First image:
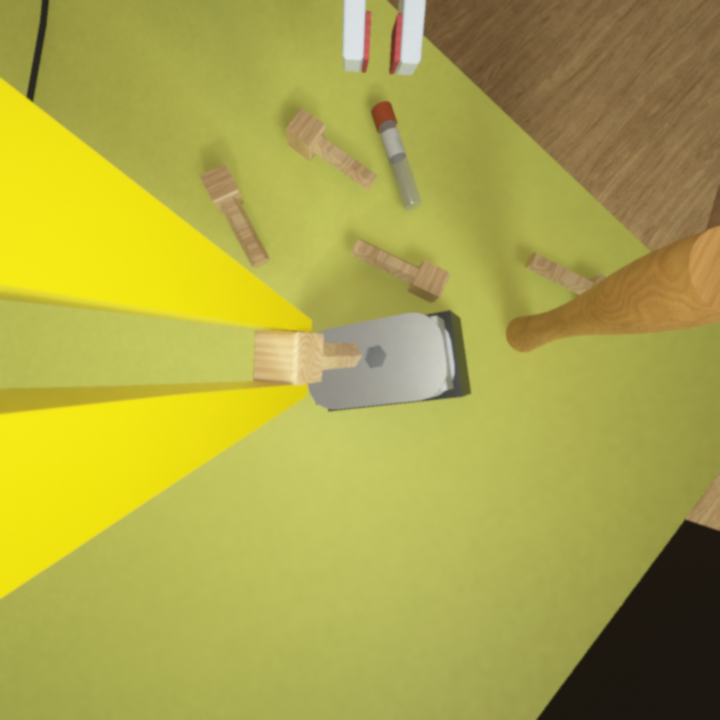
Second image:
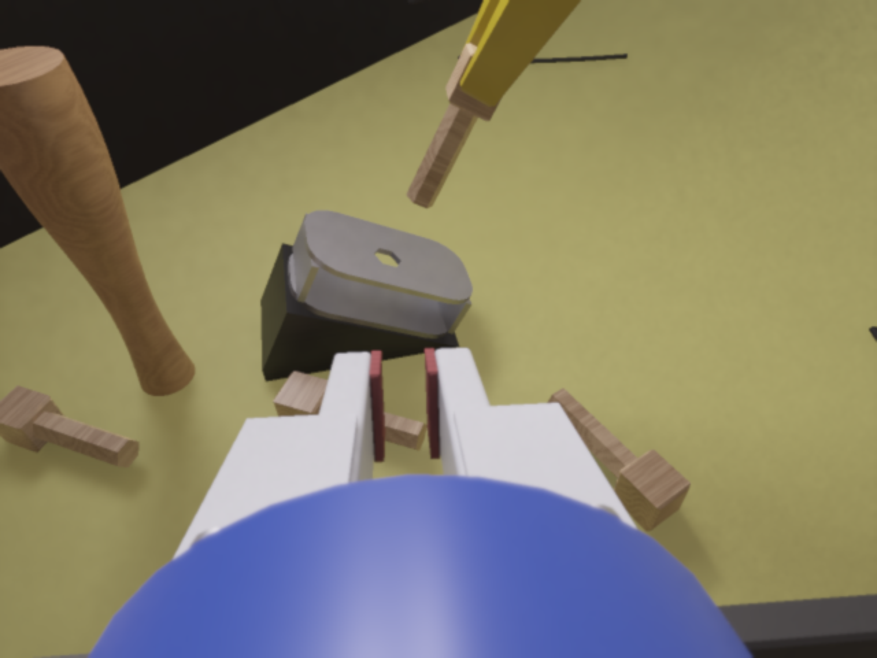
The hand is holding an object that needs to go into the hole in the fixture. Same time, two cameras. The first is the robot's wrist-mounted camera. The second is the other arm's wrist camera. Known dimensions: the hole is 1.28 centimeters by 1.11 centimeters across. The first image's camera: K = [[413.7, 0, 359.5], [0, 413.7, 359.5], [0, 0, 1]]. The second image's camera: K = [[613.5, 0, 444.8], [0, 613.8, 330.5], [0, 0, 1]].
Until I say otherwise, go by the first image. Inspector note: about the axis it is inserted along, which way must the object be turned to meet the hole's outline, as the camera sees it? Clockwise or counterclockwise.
counterclockwise
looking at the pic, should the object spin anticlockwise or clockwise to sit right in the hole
anticlockwise
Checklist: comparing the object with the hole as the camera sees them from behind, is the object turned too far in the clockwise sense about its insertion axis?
Yes
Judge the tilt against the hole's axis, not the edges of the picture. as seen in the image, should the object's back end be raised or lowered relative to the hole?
it should be raised.
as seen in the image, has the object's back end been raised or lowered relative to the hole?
it's been lowered.
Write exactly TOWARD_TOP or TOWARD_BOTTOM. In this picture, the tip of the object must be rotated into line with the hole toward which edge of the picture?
TOWARD_BOTTOM
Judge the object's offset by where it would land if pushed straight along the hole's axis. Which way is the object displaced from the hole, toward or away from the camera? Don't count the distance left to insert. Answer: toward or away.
away
